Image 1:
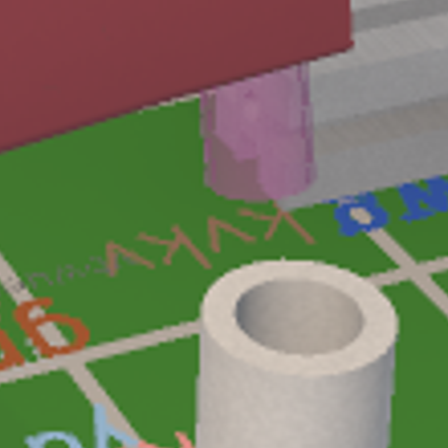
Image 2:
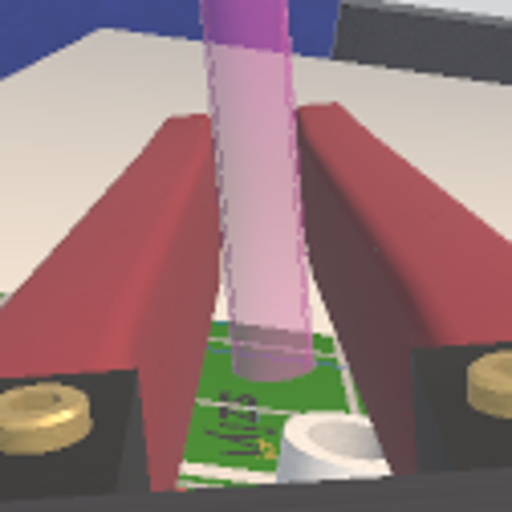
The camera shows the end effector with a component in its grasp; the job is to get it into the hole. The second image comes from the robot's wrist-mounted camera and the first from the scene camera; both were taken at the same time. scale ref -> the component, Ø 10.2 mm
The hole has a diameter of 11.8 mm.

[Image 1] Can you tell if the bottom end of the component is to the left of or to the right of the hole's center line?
Left
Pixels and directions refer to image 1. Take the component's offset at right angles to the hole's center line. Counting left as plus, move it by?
-4.2 mm
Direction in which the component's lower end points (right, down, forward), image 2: [0.10, 0.97, 0.22]
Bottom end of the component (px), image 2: (273, 366)
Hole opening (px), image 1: (299, 316)
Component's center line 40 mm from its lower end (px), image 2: (247, 52)
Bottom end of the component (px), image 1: (260, 179)
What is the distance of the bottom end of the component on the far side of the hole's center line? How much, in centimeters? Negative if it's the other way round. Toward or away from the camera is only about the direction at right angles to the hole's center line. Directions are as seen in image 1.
1.05
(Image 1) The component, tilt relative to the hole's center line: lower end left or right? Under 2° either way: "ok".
Right
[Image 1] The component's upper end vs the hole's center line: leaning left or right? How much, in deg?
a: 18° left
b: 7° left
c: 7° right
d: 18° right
b
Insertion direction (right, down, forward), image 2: [-0.12, 0.97, 0.23]
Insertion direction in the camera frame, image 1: [0.03, 0.90, 0.43]
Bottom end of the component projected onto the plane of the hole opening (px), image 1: (257, 246)
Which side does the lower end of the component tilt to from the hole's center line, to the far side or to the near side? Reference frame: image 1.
Near side
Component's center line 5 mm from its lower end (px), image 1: (257, 129)
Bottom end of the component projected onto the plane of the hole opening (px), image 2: (265, 423)
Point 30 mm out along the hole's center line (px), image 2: (391, 211)
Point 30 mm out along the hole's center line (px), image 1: (316, 36)
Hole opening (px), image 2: (353, 440)
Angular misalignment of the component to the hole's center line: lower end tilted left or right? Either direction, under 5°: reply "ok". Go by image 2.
Right
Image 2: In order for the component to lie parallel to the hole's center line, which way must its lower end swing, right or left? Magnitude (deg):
Left, 13°
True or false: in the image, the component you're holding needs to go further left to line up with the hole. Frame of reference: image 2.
False
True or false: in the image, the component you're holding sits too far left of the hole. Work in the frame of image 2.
True
